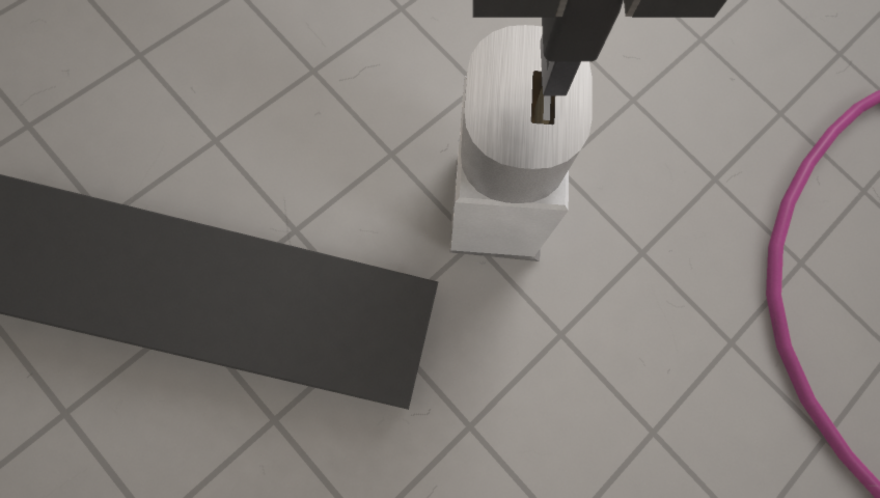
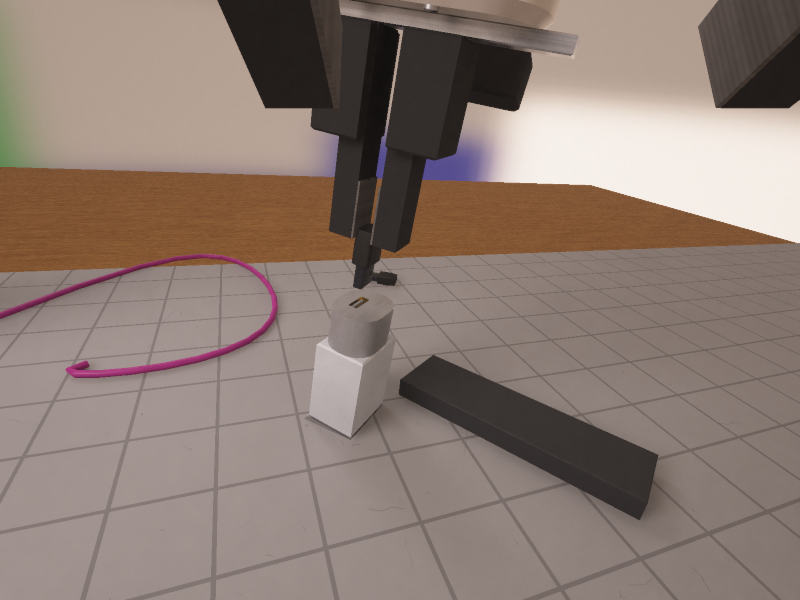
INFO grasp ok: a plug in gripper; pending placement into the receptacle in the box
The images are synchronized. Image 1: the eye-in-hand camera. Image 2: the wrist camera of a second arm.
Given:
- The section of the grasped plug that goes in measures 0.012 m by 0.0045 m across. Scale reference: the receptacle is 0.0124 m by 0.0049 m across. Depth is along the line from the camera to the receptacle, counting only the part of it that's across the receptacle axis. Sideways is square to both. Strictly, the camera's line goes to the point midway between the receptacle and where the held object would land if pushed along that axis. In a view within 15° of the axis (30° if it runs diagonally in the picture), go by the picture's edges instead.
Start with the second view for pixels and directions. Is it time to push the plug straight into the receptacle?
No. Twist the plug 4.5° clockwise, as seen from its back end. Then push it straight in.
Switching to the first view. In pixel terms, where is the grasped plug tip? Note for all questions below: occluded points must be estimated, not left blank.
[553, 68]
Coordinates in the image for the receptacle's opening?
[543, 97]
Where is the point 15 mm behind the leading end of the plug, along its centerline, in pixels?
[572, 14]
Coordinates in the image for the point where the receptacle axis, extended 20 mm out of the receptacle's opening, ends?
[566, 35]
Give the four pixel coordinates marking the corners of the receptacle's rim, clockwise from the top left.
[532, 70], [556, 72], [554, 125], [530, 123]
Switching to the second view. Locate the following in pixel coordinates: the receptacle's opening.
[359, 302]
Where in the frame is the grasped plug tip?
[362, 284]
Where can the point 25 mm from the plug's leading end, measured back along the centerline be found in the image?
[369, 236]
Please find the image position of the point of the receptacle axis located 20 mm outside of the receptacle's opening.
[364, 266]
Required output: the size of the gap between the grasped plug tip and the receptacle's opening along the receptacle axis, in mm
10.3 mm
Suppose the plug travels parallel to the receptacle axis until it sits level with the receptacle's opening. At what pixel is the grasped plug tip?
[359, 302]
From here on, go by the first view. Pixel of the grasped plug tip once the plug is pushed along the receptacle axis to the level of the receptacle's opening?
[542, 97]
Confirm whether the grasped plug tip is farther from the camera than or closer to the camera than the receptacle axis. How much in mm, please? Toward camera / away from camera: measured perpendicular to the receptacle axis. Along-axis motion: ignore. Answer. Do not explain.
Closer, 0.1 mm
